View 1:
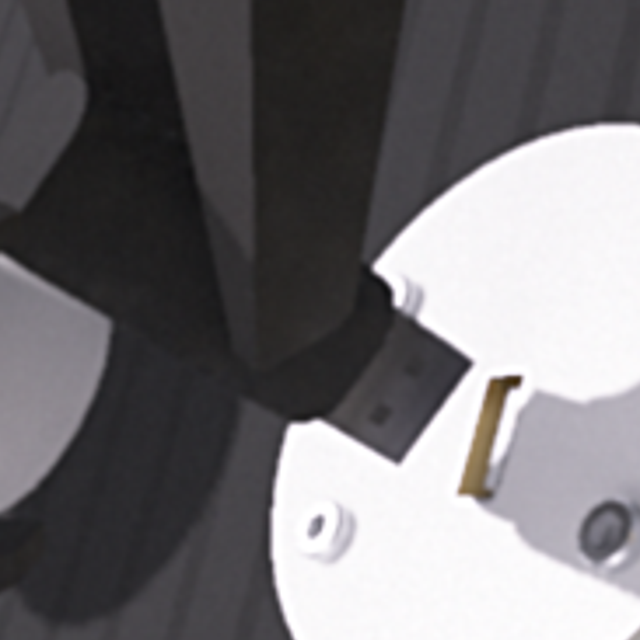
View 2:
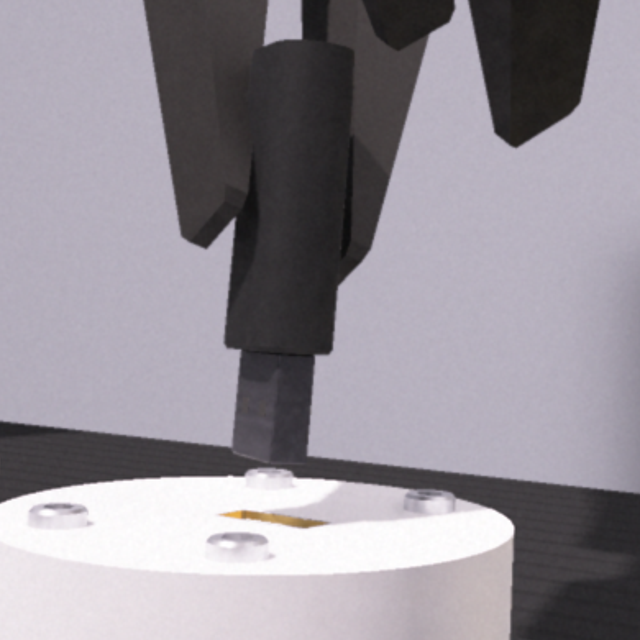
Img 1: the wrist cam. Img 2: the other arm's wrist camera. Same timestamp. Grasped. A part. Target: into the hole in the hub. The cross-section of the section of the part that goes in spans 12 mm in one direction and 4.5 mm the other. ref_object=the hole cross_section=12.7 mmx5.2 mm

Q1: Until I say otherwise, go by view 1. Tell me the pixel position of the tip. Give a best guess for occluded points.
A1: [427, 406]

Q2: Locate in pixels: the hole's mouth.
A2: [490, 435]

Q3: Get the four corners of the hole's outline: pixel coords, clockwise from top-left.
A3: [487, 374], [528, 371], [493, 499], [452, 500]

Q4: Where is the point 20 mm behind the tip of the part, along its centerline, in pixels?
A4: [273, 310]

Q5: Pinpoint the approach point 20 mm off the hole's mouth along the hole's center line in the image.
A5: [335, 344]

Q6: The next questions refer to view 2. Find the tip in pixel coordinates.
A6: [267, 458]

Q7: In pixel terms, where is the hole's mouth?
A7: [272, 519]

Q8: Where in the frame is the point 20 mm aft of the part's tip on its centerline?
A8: [283, 282]

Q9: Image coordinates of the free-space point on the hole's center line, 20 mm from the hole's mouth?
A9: [283, 341]

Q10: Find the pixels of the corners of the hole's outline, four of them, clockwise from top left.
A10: [214, 515], [243, 509], [331, 523], [304, 529]

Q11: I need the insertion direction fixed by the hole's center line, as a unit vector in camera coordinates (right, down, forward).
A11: [-0.04, 0.99, -0.13]

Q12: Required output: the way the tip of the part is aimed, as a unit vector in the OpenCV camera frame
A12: [-0.06, 0.98, -0.17]

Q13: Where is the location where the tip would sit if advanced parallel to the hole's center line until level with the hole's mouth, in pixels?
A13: [264, 521]

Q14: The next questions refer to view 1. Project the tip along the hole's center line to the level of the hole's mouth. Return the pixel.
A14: [478, 436]

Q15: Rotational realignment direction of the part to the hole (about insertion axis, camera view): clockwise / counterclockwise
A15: counterclockwise

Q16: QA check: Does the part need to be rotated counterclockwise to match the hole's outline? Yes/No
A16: Yes

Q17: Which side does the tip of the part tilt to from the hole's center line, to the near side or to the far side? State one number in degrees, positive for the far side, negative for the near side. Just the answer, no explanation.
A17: 3

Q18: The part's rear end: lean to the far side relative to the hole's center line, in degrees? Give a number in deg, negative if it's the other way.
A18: -3

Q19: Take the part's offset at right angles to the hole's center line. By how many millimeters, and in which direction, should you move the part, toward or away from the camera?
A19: 1.4 mm toward the camera

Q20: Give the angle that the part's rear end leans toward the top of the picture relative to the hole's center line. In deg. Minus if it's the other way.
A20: 1

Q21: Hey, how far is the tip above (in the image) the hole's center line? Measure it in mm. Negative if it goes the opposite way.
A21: -0.6

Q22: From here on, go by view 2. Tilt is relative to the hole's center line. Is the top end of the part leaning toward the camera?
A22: No

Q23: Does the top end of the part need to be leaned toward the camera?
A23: Yes
